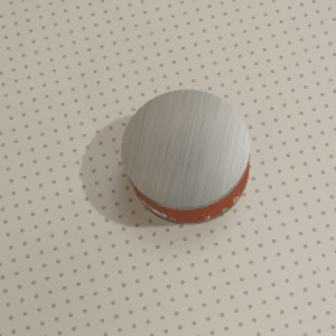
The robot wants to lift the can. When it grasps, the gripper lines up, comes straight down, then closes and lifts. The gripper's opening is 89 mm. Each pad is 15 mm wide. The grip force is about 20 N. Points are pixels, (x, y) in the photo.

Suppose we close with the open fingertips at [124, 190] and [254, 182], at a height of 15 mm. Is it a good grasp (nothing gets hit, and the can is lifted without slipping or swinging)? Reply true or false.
true
